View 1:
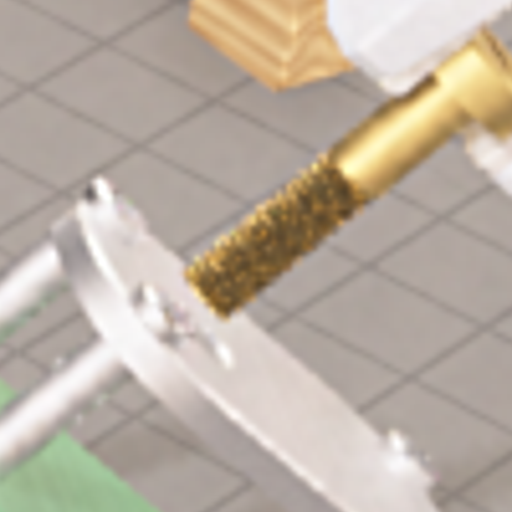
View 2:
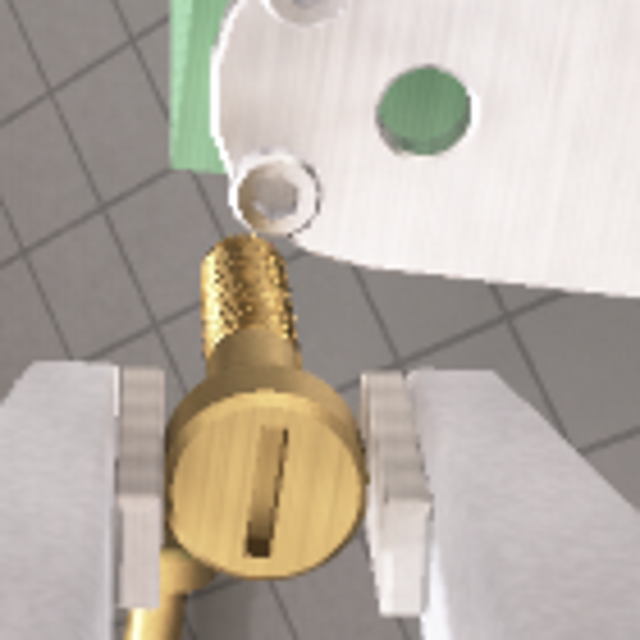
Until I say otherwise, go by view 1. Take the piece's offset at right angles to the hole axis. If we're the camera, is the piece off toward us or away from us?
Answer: toward us

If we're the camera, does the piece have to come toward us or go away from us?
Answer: away from us
